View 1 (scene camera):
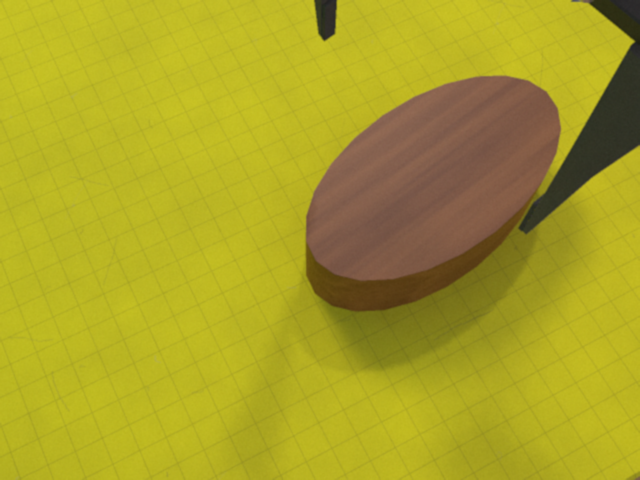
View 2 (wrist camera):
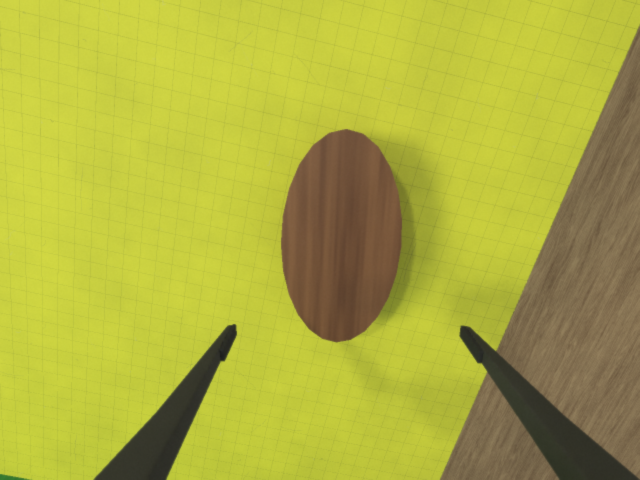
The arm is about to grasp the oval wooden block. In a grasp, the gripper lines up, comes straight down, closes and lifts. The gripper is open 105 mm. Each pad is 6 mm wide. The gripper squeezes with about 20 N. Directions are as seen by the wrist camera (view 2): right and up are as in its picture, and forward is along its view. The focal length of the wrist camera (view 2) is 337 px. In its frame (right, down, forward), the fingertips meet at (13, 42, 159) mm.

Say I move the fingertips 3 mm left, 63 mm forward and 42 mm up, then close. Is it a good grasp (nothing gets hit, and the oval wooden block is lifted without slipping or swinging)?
Yes.

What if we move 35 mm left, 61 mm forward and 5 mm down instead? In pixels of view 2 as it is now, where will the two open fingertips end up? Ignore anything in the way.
(207, 311) and (367, 312)

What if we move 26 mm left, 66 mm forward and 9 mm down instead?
(223, 316) and (379, 317)

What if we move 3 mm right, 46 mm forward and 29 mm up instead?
(260, 262) and (432, 262)

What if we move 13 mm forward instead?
(243, 322) and (448, 323)
